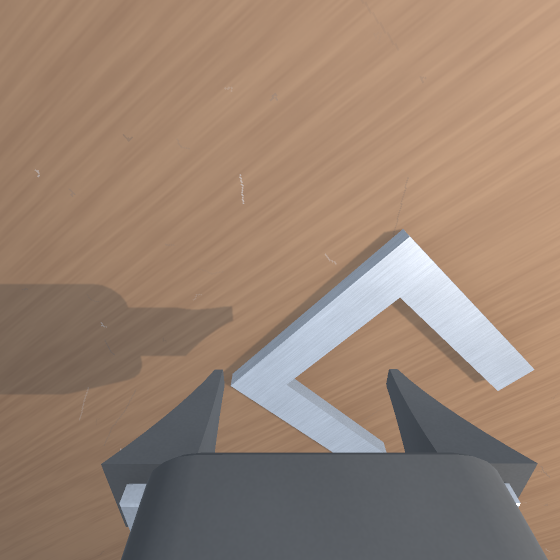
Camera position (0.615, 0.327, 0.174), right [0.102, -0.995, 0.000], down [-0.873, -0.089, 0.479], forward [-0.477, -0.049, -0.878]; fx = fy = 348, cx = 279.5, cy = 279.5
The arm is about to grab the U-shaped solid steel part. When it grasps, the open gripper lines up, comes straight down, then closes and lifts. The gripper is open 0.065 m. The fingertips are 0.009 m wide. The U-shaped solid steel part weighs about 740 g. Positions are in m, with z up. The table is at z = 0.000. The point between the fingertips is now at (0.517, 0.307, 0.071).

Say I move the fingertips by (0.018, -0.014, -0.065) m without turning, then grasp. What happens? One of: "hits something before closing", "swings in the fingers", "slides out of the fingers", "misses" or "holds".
hits something before closing

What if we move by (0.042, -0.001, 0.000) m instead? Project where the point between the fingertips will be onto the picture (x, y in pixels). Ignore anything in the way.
(326, 285)

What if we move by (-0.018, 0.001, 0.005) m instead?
(297, 417)
